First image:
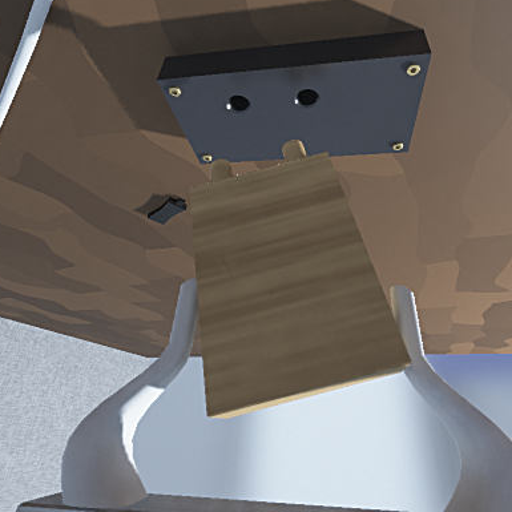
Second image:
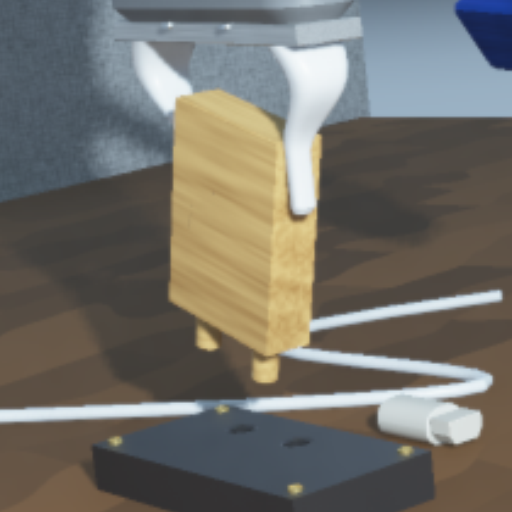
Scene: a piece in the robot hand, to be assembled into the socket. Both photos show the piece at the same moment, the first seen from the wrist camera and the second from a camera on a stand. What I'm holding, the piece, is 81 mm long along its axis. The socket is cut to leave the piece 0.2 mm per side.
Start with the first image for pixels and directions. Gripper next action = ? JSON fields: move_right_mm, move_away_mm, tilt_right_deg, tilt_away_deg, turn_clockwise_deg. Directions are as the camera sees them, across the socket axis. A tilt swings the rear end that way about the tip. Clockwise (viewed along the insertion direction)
{"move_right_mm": 4.4, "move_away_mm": -6.1, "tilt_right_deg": -15, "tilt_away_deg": 3, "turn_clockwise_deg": 0}
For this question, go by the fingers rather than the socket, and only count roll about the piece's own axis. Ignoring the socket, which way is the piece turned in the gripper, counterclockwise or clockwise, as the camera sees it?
It's turned counterclockwise in the gripper.
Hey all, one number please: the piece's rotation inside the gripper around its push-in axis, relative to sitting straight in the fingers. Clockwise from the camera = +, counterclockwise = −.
-6.6°
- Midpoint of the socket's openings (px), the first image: [272, 101]
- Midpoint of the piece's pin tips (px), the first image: [256, 155]
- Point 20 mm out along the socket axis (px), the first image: [269, 137]
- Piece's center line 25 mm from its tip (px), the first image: [268, 209]
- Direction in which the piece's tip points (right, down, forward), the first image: [-0.21, -0.79, 0.58]
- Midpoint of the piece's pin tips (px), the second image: [236, 362]
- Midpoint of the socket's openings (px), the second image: [268, 435]
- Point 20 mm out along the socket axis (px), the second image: [261, 373]
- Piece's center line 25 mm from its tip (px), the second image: [239, 288]
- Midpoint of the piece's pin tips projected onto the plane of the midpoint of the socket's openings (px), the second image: [245, 436]
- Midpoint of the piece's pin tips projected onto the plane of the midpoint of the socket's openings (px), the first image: [260, 111]
